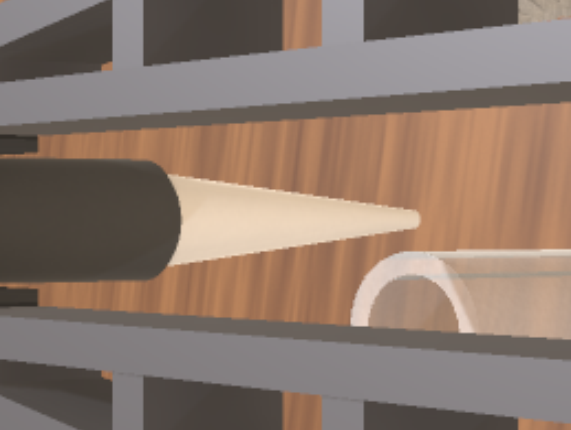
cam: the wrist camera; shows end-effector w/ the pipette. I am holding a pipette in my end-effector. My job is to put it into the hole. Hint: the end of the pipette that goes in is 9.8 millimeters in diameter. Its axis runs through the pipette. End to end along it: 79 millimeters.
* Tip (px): (413,219)
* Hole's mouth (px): (412,331)
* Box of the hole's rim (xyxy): [368, 275, 459, 389]
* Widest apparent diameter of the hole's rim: 115 px
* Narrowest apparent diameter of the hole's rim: 91 px
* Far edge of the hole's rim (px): (367,331)
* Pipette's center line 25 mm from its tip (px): (232,219)
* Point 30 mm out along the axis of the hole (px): (214,341)
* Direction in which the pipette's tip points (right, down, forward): [0.90, 0.00, 0.44]
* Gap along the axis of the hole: 2.2 mm
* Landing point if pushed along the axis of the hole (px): (427,219)
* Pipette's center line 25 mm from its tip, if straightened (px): (249,219)
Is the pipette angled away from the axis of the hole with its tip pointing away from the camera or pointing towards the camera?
Towards
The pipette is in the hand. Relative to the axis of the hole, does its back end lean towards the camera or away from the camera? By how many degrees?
6° away
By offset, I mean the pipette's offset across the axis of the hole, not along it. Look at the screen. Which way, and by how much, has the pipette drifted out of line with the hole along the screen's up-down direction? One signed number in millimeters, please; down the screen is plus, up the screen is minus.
-12.5 mm
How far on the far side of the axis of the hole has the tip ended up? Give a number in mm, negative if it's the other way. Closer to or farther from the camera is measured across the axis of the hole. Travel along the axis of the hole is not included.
-2.6
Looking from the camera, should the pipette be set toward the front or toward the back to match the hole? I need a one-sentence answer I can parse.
It should be set toward the back.
